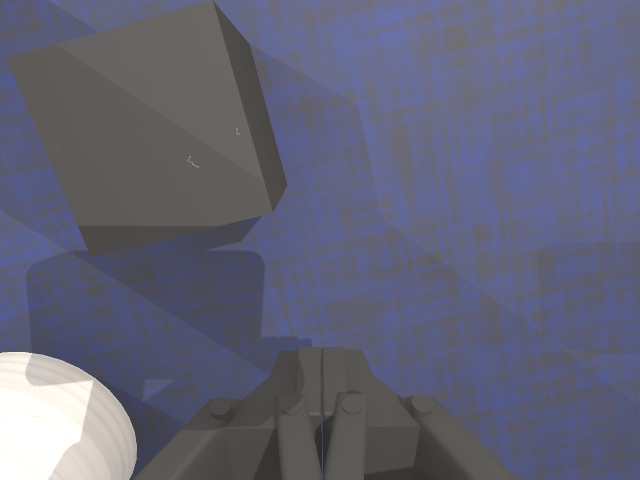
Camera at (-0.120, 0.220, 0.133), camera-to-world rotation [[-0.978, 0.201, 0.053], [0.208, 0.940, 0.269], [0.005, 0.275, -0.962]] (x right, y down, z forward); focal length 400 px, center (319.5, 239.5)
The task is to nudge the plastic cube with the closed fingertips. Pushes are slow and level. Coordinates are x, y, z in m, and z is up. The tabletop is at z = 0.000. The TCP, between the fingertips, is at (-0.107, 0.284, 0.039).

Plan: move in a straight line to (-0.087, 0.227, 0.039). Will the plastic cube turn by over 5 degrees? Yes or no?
No

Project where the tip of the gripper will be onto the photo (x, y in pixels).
(191, 189)

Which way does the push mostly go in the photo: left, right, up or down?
up

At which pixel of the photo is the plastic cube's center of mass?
(180, 136)

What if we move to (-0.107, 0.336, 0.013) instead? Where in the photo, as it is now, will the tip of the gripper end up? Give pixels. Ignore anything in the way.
(349, 453)

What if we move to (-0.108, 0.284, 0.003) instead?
(324, 317)
